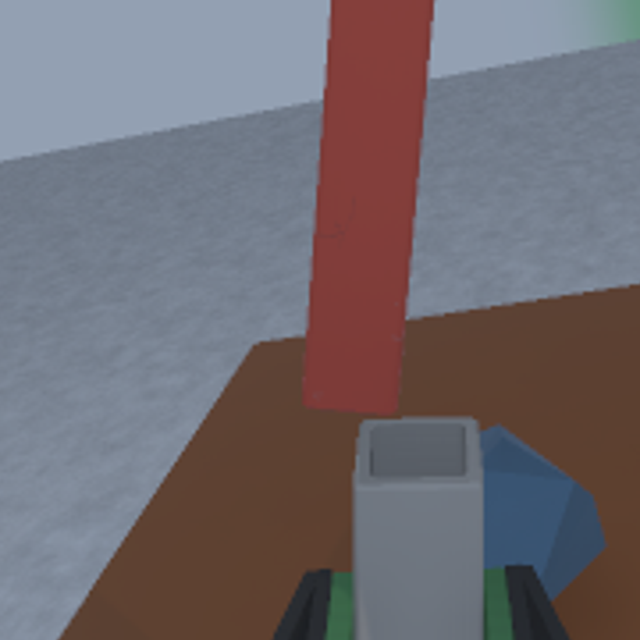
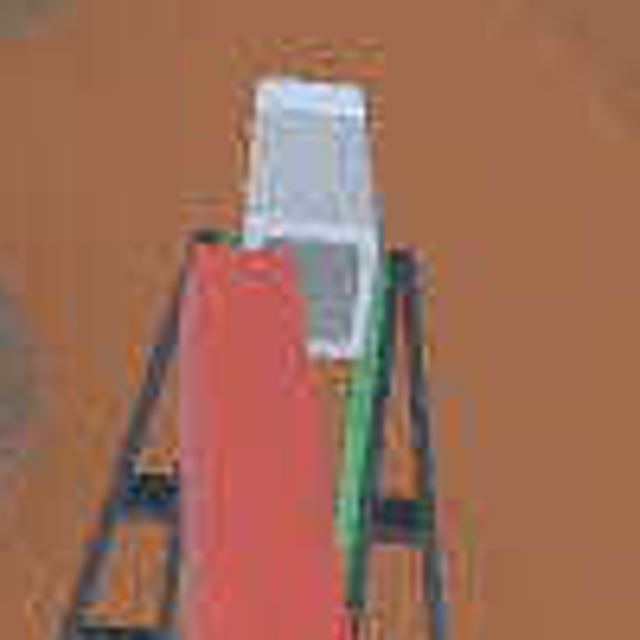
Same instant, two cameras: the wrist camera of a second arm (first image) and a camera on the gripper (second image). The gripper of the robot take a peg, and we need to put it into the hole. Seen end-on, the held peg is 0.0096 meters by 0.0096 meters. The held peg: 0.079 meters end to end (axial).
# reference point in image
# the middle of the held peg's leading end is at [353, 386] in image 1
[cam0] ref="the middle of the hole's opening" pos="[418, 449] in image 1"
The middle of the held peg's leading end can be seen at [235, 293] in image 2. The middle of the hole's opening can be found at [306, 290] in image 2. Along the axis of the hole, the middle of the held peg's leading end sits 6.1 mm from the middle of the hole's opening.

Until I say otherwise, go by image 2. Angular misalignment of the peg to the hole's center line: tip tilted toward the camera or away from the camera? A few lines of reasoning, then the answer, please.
If it were straight, the peg would be seen about 21° from end-on
It's seen about 27° from end-on
Its back end leans 27 - 21 = 6° away from the camera, so its tip points toward the camera
Answer: Toward
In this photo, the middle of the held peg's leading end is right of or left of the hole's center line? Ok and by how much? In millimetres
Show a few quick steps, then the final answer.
Tip at [235, 293], hole at [306, 290]
Gap along the axis ≈ 6.1 mm
Pushed straight in, it lands at [237, 270]
Its miss has a component of 69.2 px left
Scale that way ≈ 10.47 px/mm
Offset = 69.2 / 10.47 = 6.6 mm
Answer: Left, 6.6 mm
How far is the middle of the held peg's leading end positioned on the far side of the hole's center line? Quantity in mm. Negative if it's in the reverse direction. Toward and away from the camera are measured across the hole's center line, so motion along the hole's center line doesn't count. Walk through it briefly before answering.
Image 2: tip at [235, 293], hole at [306, 290]
Image 1: tip at [353, 386], hole at [418, 449]
Let g be the gap along the axis, d the offset away from image 2's camera, and s the offset to the right in image 2
s ≈ -6.6 mm
In image 2 it looks 0.1 mm out along the axis: 0.35 g + 0.93 d + 0.05 s = 0.1
In image 1 it looks 5.9 mm out along the axis: 0.87 g - 0.5 d + 0.04 s = 5.9
Solving: g = 6.0 mm, d = -1.8 mm
Answer: -1.8
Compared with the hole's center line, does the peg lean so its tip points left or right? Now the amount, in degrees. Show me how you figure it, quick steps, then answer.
Tip at [235, 293]
30 mm back along its center line: [251, 481]
If it were straight, that would be at [221, 439]
The difference has a component of 31.4 px right
At about 13.09 px/mm, that's 31.4 / 13.09 = 2.4 mm
Its back end leans asin(2.4 / 30) = 5° that way, so its tip points left
Answer: Left, 5 deg
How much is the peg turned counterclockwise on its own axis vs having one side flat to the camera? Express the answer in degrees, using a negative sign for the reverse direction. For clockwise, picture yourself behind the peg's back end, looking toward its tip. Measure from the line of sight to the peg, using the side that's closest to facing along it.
-14
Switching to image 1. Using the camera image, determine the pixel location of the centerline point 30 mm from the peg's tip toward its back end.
[375, 107]
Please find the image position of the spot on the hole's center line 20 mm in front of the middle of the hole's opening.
[418, 257]
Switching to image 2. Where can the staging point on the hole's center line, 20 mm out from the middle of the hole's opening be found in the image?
[306, 377]
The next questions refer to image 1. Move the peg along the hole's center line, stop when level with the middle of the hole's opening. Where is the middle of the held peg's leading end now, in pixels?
[353, 443]
